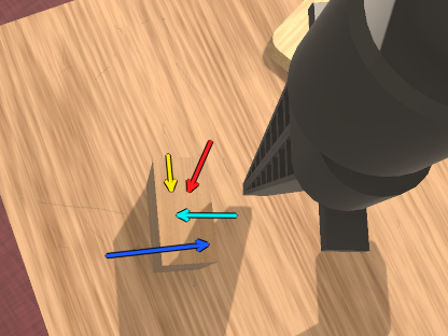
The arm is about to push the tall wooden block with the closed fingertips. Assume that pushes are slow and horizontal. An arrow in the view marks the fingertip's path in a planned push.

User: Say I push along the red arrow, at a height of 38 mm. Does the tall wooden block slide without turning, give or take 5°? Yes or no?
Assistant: Yes
